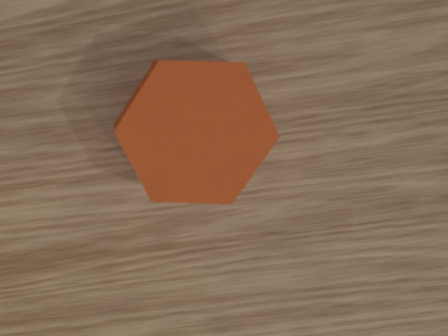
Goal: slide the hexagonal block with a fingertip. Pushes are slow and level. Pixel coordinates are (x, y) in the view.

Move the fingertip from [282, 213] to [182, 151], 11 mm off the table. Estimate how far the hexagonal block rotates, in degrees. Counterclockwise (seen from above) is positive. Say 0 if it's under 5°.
-26
